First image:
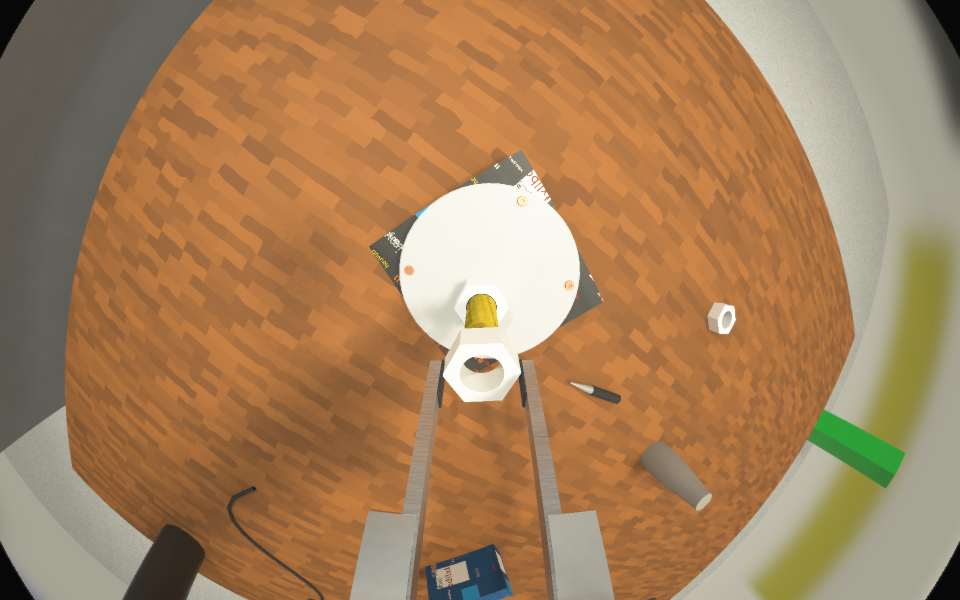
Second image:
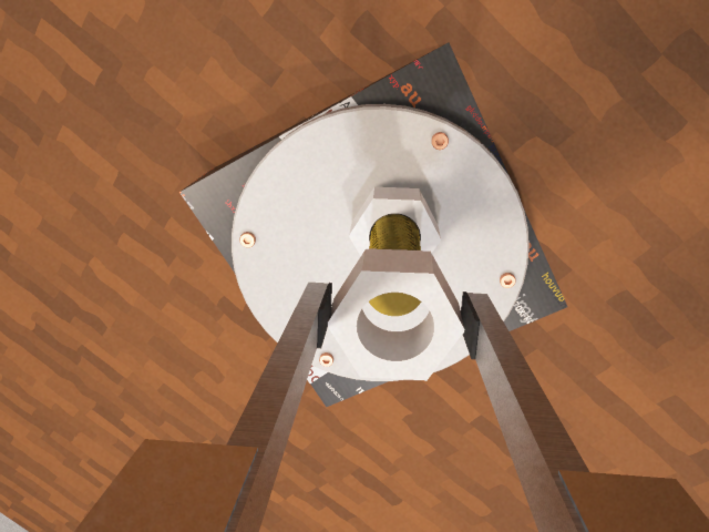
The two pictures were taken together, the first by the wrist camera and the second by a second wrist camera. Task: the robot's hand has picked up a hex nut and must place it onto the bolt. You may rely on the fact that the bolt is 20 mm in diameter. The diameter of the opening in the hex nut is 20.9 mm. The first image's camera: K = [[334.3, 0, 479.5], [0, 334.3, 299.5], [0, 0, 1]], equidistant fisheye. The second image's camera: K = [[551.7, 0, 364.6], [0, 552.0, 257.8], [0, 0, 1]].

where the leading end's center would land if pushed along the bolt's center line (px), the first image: (481, 344)
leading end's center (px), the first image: (481, 355)
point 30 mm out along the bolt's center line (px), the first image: (481, 364)
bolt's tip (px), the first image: (481, 337)
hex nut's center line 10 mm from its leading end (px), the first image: (481, 366)
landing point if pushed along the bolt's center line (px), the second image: (395, 280)
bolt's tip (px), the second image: (394, 291)
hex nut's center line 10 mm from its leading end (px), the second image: (395, 315)
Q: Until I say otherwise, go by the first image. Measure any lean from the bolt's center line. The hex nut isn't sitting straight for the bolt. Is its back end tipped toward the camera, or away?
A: Away
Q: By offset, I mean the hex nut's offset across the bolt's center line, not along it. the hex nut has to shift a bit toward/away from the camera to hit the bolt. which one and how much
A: toward, 4 mm
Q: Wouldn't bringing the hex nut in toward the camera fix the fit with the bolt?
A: Yes
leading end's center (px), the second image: (396, 300)
